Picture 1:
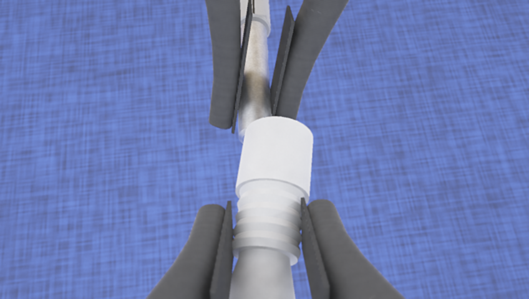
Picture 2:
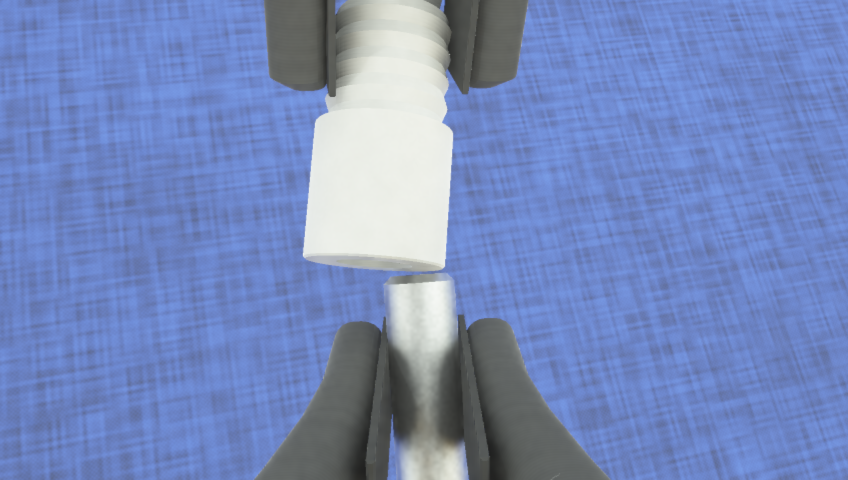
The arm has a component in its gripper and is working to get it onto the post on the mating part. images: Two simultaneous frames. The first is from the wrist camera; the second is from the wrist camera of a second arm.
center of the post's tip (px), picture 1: (255, 139)
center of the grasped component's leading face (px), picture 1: (279, 136)
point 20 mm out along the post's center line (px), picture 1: (257, 195)
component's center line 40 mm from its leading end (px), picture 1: (263, 267)
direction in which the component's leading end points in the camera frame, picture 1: [0.12, -0.84, 0.52]
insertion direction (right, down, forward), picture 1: [-0.04, -0.81, 0.58]
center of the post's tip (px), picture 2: (418, 274)
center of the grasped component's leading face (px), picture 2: (374, 264)
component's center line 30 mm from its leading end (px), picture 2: (389, 66)
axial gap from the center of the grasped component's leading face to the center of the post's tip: 0.2 cm
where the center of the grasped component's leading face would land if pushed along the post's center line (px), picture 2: (375, 277)
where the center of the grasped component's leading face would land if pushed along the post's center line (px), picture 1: (278, 131)
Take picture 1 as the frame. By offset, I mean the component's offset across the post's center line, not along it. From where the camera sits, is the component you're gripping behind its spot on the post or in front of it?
In front
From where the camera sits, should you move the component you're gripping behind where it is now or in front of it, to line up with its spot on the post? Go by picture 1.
Behind
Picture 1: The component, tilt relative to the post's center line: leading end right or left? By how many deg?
right, 8.7 degrees
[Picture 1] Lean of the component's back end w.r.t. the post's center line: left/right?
left
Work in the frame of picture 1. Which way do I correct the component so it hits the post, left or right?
left
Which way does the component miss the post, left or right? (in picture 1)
right
